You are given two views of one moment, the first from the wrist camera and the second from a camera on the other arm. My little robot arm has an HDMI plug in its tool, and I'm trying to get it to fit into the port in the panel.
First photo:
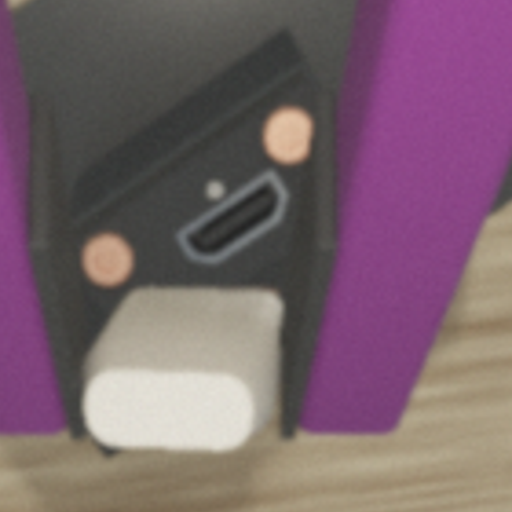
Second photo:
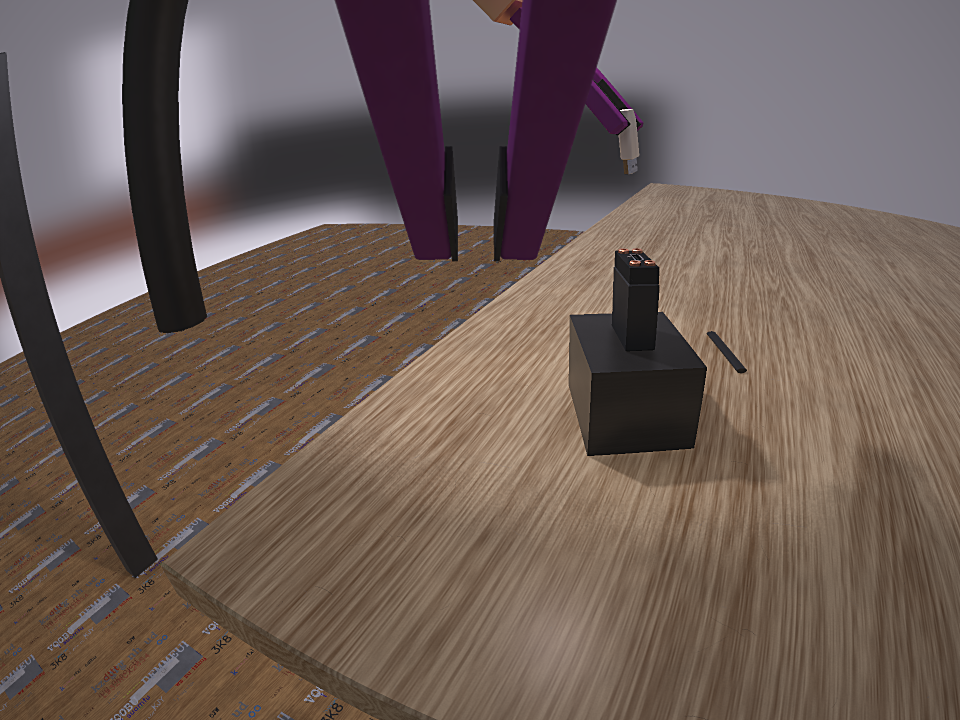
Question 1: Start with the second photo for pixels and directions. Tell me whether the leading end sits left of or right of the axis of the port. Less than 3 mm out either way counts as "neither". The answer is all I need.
left
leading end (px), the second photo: [631, 172]
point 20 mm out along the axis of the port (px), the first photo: [238, 258]
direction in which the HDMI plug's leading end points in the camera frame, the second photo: [0.16, 0.86, 0.49]
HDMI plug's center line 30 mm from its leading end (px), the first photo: [179, 384]
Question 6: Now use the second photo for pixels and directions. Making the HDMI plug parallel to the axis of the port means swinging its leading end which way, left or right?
left
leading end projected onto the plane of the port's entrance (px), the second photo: [630, 257]
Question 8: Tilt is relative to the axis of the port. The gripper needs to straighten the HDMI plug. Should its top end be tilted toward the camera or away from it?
away
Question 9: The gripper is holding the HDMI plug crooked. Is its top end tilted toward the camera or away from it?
toward
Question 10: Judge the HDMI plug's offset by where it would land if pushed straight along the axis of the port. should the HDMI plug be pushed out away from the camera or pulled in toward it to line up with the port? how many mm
pushed out away from the camera, 2.5 mm
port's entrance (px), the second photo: [636, 257]
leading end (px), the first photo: [212, 307]
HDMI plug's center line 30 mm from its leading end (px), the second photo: [626, 123]
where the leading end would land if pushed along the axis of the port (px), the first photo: [209, 198]
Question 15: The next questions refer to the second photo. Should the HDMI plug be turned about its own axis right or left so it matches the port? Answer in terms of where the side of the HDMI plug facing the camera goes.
right
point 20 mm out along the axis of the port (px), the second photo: [637, 226]
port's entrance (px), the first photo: [235, 222]
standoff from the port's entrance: 53.8 mm
